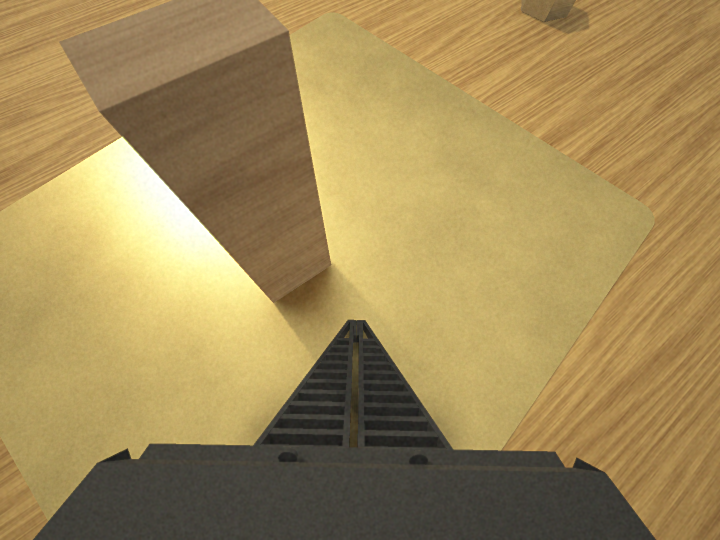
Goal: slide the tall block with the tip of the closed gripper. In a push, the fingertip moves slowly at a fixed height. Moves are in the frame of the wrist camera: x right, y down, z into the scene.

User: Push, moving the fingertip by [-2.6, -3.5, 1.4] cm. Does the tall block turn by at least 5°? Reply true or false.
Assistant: true

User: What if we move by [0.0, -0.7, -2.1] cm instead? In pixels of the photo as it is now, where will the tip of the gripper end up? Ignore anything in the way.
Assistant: [355, 314]
